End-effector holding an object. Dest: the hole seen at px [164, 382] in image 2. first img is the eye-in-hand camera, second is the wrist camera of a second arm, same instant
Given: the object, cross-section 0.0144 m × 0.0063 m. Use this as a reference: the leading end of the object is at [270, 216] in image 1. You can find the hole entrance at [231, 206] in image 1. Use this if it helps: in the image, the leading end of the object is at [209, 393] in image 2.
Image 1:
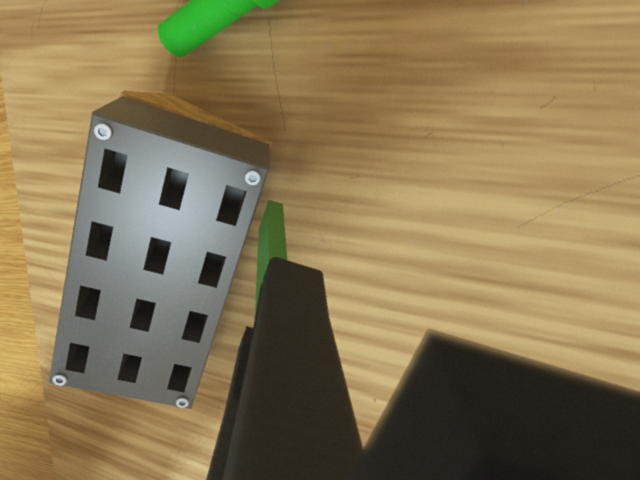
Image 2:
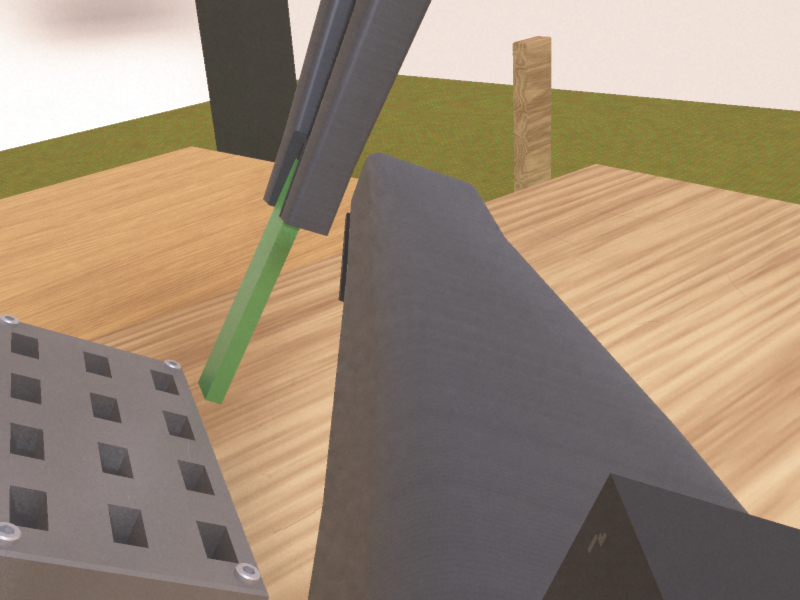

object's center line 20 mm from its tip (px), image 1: [270, 236]
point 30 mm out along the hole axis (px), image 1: [225, 236]
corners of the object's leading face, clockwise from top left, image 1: [268, 199], [282, 203], [272, 233], [258, 229]
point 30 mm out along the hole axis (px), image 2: [196, 306]
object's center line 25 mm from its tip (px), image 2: [236, 332]
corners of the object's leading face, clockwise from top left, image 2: [197, 382], [213, 386], [221, 404], [204, 400]
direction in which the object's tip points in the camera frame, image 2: [-0.42, 0.89, 0.18]
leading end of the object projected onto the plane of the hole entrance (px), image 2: [209, 393]
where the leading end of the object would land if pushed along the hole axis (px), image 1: [270, 216]
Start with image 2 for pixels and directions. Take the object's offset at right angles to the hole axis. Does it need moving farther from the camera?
No.
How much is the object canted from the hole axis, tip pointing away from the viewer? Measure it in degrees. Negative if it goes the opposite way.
0
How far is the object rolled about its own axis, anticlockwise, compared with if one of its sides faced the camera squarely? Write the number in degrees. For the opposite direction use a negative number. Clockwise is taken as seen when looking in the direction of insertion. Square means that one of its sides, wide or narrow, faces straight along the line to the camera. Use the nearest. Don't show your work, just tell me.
+20
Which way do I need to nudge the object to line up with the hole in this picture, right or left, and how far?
Left, 16.1 mm
